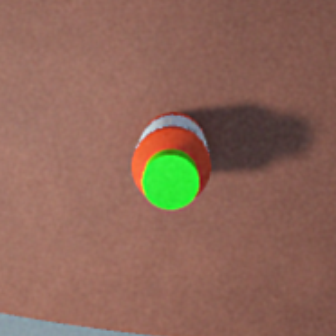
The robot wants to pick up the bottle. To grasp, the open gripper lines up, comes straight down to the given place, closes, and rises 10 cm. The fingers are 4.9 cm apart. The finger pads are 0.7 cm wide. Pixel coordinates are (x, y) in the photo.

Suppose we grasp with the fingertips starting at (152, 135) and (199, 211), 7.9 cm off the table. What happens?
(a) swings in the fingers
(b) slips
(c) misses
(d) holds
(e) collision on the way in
d
